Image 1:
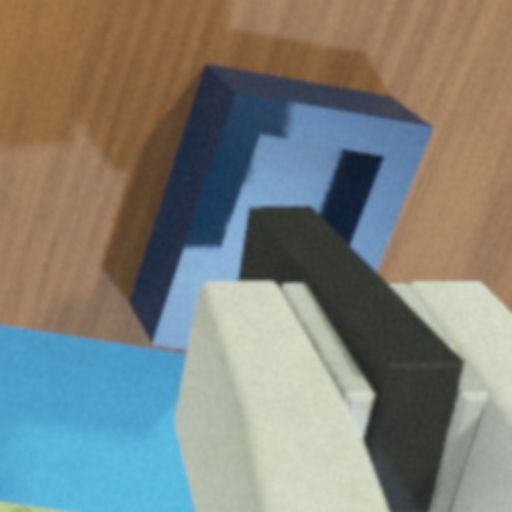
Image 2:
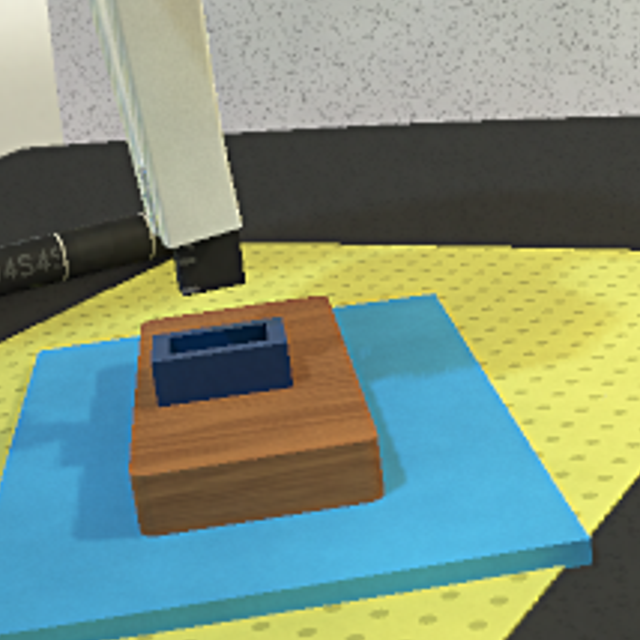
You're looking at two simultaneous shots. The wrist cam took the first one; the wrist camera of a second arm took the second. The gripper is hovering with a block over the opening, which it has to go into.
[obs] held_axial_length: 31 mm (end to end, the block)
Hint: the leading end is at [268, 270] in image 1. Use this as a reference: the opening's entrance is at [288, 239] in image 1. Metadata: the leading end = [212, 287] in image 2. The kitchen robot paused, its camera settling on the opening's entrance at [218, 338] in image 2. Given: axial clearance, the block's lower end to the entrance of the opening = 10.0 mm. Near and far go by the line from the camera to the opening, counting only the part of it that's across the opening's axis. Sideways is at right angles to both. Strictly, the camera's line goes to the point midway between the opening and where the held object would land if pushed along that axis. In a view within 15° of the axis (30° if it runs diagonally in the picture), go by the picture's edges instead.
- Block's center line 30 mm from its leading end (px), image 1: [407, 439]
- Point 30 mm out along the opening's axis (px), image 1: [415, 383]
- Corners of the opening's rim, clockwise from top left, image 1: [260, 134], [384, 156], [314, 337], [196, 319]
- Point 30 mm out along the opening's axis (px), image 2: [200, 204]
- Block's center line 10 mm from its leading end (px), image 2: [206, 243]
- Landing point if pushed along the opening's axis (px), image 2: [218, 331]
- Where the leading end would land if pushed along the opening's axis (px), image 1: [234, 229]
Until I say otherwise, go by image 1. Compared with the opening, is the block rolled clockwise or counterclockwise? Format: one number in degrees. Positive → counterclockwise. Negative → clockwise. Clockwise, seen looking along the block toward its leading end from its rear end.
11
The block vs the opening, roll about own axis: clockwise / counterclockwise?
Counterclockwise
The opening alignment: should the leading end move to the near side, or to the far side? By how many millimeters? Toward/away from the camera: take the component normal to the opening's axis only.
Far side, 4.9 mm
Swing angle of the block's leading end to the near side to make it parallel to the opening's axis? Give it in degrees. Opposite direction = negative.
-1
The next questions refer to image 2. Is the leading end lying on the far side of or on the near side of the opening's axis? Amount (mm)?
Far side, 6.1 mm
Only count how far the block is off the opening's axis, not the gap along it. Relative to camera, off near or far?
Far
